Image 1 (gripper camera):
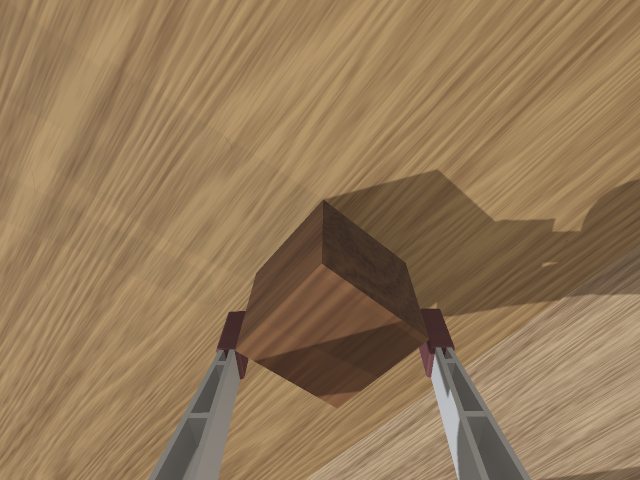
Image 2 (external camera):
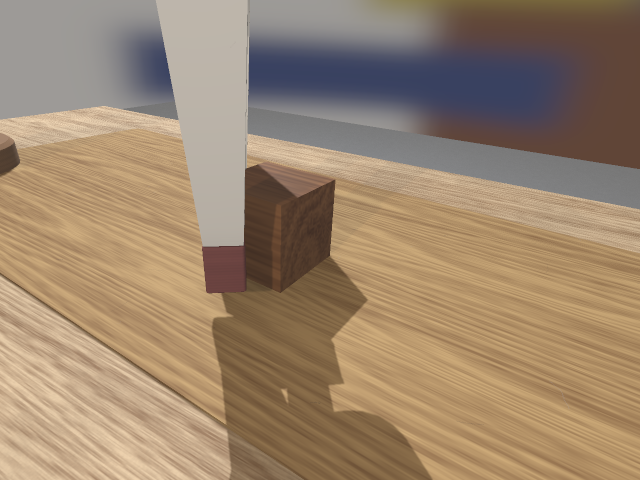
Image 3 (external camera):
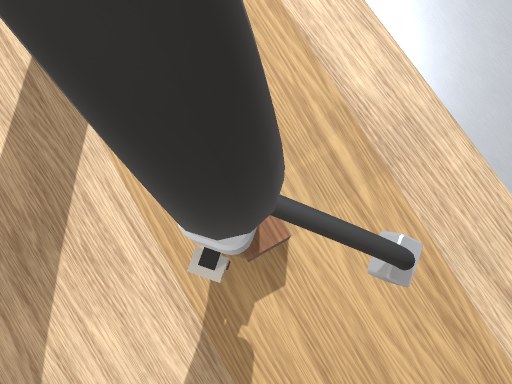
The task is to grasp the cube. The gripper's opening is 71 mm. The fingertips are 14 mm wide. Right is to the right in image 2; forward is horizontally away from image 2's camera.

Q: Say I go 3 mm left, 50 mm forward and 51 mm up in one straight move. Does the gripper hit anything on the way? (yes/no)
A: yes
